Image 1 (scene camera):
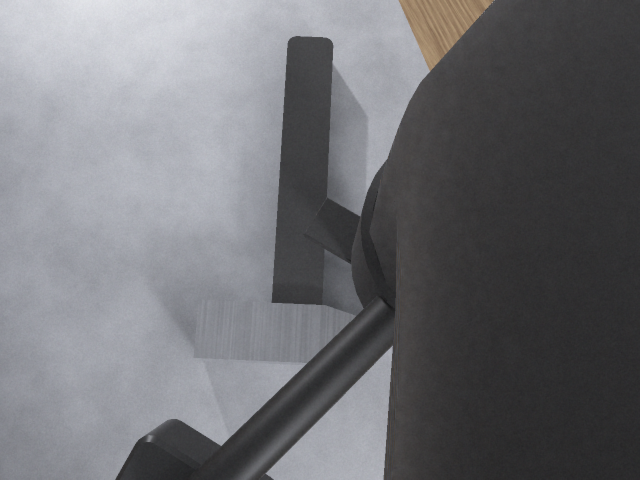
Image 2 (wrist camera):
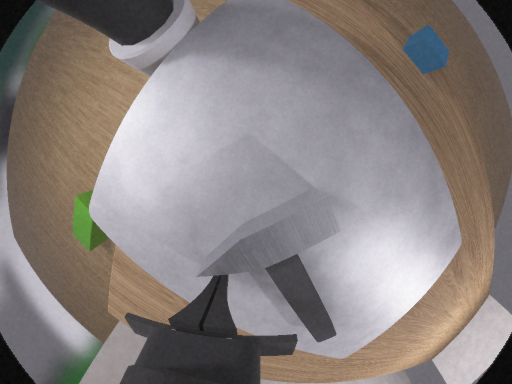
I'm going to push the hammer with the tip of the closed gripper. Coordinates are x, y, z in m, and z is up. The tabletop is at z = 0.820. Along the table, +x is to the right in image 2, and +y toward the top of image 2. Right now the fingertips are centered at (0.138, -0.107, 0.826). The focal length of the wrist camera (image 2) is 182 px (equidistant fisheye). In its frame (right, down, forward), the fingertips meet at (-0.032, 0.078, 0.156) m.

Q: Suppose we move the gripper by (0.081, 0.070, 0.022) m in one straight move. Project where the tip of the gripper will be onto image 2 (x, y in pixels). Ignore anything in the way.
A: (326, 213)

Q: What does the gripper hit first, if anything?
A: The hammer
